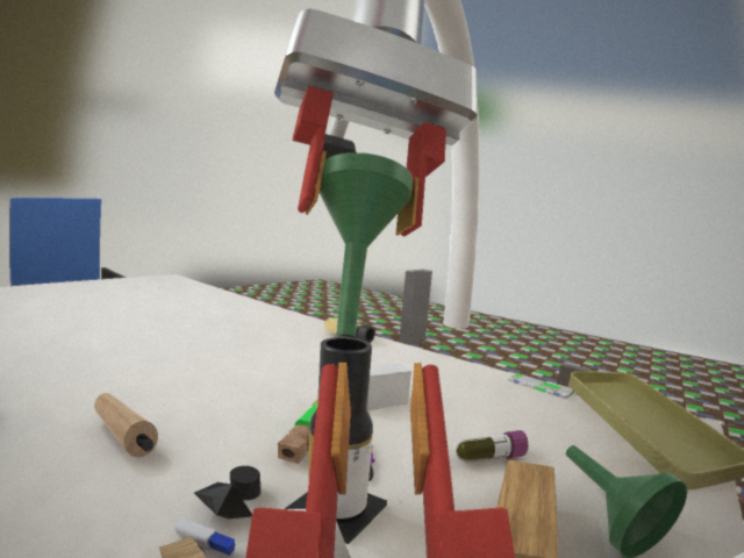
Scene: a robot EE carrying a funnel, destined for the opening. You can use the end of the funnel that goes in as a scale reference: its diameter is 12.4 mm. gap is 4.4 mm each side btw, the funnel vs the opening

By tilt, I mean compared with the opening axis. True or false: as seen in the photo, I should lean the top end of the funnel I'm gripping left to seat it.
True
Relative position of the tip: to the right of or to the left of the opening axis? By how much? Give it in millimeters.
1 mm left
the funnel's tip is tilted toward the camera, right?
yes
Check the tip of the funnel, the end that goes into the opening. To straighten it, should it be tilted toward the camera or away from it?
Away from it
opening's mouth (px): [346, 344]
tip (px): [345, 335]
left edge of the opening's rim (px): [325, 342]
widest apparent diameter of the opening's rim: 41 px
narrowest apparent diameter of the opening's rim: 12 px
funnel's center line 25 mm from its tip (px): [351, 288]
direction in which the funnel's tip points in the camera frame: [-0.11, 0.97, -0.22]
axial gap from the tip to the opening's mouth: 4 mm
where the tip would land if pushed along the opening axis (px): [344, 342]
